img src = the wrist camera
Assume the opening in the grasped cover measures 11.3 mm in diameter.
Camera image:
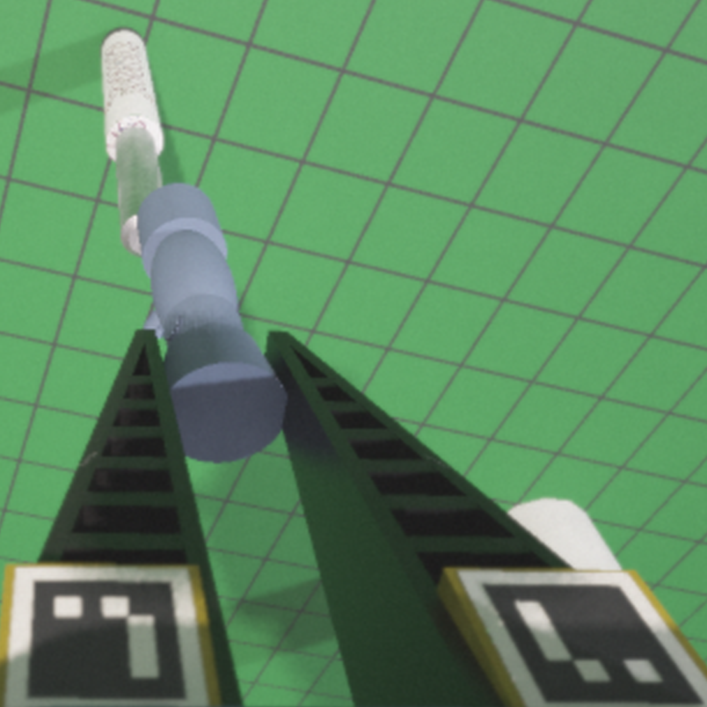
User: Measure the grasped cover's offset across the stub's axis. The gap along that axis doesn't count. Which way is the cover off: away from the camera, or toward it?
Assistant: toward
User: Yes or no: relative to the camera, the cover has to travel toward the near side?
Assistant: No
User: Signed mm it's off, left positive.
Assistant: -6.7 mm
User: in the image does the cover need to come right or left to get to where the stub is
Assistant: left
